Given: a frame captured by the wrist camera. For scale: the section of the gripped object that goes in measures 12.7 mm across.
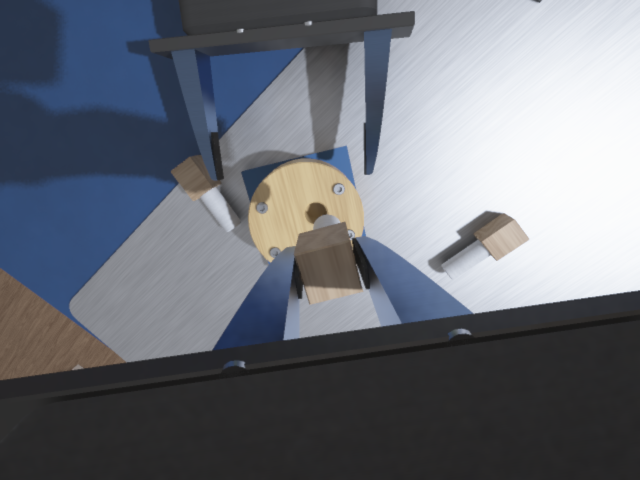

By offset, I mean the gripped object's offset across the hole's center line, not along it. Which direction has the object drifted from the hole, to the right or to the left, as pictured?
It has drifted to the right.
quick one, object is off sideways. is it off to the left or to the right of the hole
to the right
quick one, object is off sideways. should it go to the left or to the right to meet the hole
to the left
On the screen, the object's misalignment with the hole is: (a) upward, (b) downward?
(a) upward
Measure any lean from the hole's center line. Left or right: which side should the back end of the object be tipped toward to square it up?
Right
